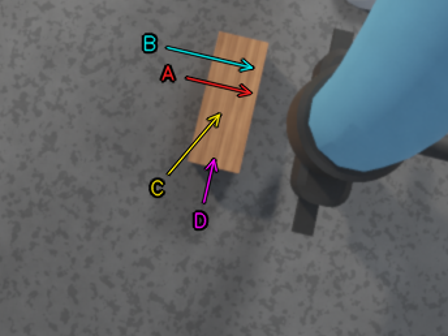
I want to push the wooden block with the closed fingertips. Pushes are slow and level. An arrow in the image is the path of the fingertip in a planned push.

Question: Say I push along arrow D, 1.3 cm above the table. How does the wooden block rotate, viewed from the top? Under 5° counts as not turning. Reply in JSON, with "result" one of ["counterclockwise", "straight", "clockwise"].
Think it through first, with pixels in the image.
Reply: The push goes from [203, 202] to [213, 160].
In the image, it goes mostly up.
The center of mass is at [228, 103].
The push's line passes through the center of mass.
Pushing up, through the center of mass, slides it with almost no turn.
Answer: {"result": "straight"}
